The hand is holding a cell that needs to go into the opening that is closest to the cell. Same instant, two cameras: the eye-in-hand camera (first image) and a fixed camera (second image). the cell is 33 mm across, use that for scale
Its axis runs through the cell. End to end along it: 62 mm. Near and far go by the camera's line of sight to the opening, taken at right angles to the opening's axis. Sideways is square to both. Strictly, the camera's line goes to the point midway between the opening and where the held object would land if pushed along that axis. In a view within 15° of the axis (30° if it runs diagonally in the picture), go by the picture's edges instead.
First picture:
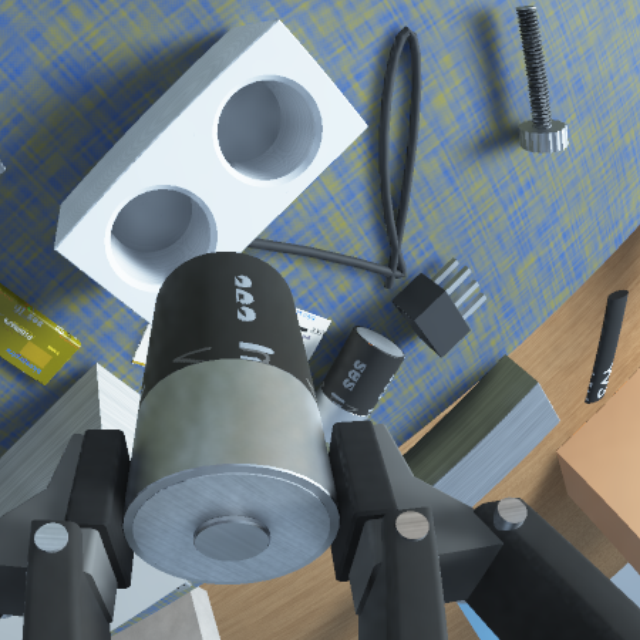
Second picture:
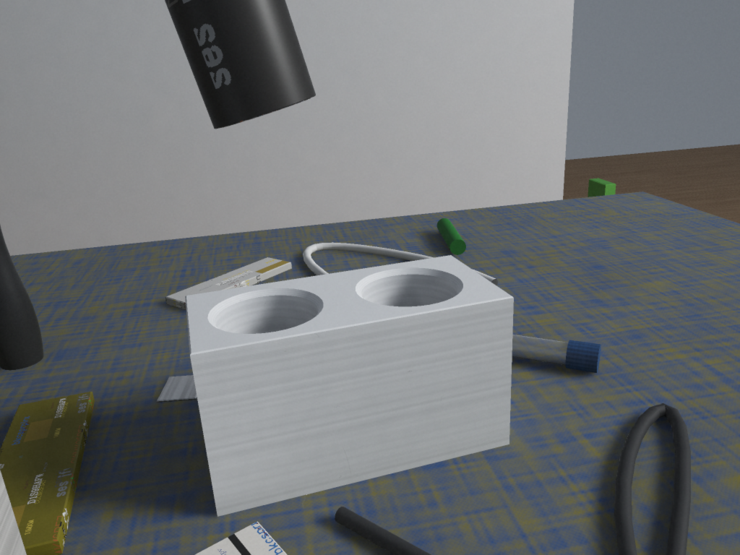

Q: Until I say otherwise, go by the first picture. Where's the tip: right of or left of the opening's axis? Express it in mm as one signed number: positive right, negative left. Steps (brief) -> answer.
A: Tip at (224, 313), opening at (161, 240)
Gap along the axis ≈ 65.4 mm
Pushed straight in, it lands at (178, 229)
Its miss has a component of 20.1 px right
Scale that way ≈ 2.9 px/mm
Offset = 20.1 / 2.9 = 6.9 mm
Final answer: +6.9
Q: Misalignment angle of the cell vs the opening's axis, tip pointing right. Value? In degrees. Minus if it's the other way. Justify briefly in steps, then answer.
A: Tip at (224, 313)
50 mm back along its center line: (230, 480)
If it were straight, that would be at (299, 451)
The difference has a component of 75.5 px left
At about 6.19 px/mm, that's 75.5 / 6.19 = 12.2 mm
Its rear end leans asin(12.2 / 50) = 14° that way, so its tip points right
Final answer: +14
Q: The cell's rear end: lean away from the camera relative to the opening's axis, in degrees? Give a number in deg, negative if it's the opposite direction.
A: +1
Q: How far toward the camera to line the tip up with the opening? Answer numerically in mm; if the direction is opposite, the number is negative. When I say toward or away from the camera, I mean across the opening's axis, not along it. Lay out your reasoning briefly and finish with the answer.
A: The first picture: tip at (224, 313), opening at (161, 240)
The second picture: tip at (265, 112), opening at (266, 309)
Let g be the gap along the axis, d the offset away from the first picture's camera, and s the offset to the right in the first picture
s ≈ 6.9 mm
In the first picture it looks 21.5 mm out along the axis: 0.35 g + 0.94 d - 0.05 s = 21.5
In the second picture it looks 60.3 mm out along the axis: 0.93 g - 0.36 d - 0.1 s = 60.3
Solving: g = 65.2 mm, d = -1.0 mm
Final answer: -1.0
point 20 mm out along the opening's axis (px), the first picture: (170, 260)
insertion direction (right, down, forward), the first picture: [-0.23, -0.45, 0.86]
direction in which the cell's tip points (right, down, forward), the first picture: [-0.01, -0.55, 0.83]
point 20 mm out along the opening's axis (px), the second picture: (259, 253)
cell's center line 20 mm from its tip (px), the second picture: (242, 46)
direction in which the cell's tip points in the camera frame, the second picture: [0.29, 0.90, 0.32]
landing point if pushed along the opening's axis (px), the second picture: (286, 307)
